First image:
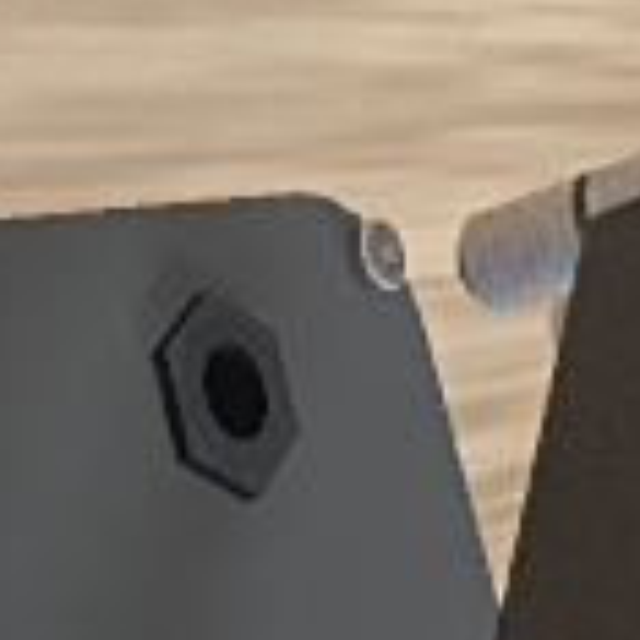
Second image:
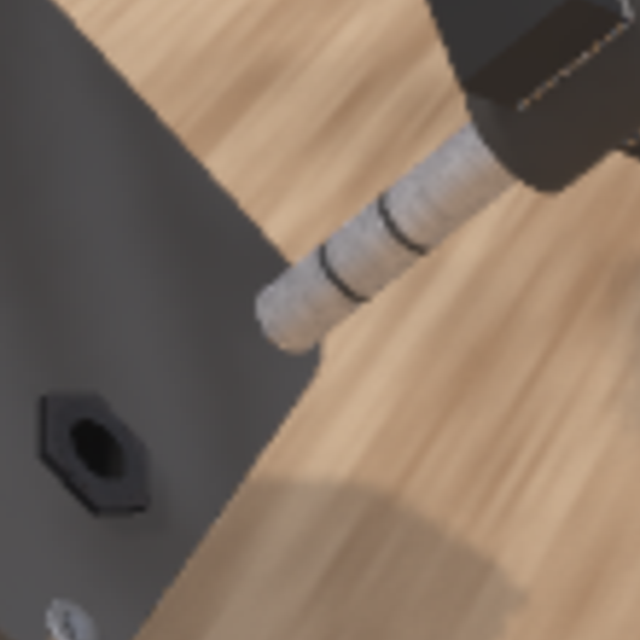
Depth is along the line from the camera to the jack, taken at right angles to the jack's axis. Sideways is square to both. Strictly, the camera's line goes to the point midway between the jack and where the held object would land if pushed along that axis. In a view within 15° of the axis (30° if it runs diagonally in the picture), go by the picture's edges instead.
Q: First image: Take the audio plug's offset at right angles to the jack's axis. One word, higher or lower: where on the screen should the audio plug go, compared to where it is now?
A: lower
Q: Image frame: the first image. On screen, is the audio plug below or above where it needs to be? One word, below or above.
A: above
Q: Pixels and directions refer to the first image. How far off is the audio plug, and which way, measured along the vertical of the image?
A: 1.9 mm toward the top
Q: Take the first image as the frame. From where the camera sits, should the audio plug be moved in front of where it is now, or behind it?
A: behind
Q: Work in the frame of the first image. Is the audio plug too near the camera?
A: Yes
